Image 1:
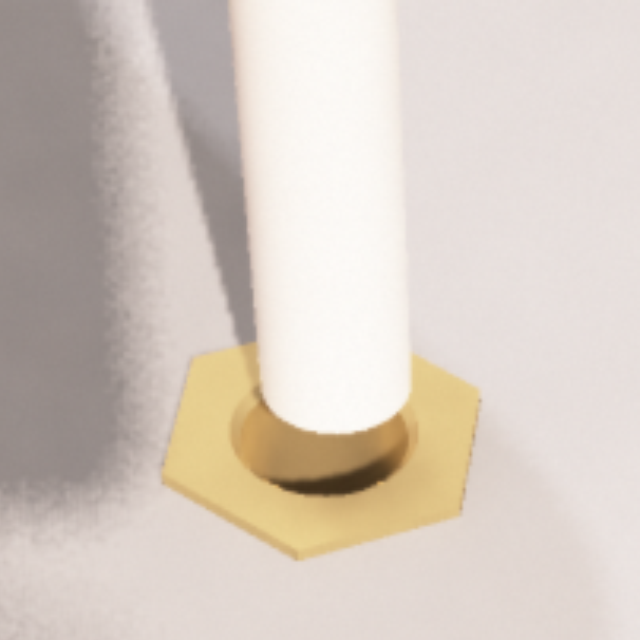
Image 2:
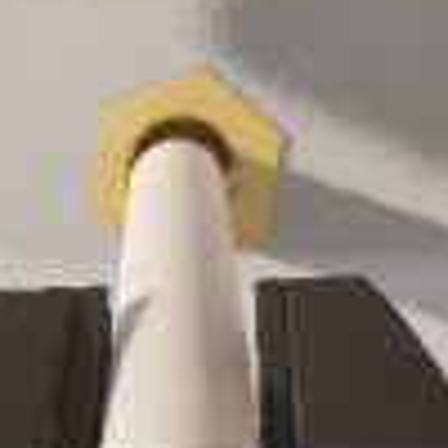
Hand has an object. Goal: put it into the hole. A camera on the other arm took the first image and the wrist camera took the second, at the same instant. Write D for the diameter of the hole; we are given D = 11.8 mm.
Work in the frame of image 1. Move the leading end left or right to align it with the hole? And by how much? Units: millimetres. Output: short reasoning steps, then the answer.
Leading end at [336, 383], hole at [324, 430]
Gap along the axis ≈ 4.5 mm
Pushed straight in, it lands at [337, 431]
Its miss has a component of 13.0 px right
Scale that way ≈ 14.39 px/mm
Offset = 13.0 / 14.39 = 0.9 mm
Answer: left, 0.9 mm
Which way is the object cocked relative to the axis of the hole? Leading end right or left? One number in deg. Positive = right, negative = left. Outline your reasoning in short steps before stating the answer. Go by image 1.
Leading end at [336, 383]
20 mm back along its center line: [321, 144]
If it were straight, that would be at [329, 150]
The difference has a component of 8.1 px left
At about 15.81 px/mm, that's 8.1 / 15.81 = 0.5 mm
Its tail end leans asin(0.5 / 20) = 1° that way, so its leading end points right
Answer: +1
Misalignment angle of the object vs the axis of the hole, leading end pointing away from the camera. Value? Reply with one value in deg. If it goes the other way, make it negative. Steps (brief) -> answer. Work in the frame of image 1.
If it were straight, the object would be seen about 47° from end-on
It's seen about 49° from end-on
Its tail end leans 49 - 47 = 2° away from the camera, so its leading end points toward the camera
Answer: -2
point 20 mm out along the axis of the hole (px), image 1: [317, 205]
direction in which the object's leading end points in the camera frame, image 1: [-0.07, 0.65, 0.76]
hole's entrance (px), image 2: [183, 171]
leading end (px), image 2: [177, 187]
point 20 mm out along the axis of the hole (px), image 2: [177, 215]
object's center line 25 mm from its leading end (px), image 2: [178, 245]
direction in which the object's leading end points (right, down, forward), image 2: [-0.05, 0.01, 1.00]
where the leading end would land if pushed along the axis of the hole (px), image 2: [178, 177]
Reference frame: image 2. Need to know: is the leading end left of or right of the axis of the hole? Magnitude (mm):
left, 0.5 mm
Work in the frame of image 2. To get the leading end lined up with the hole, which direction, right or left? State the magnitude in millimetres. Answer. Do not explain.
right, 0.5 mm
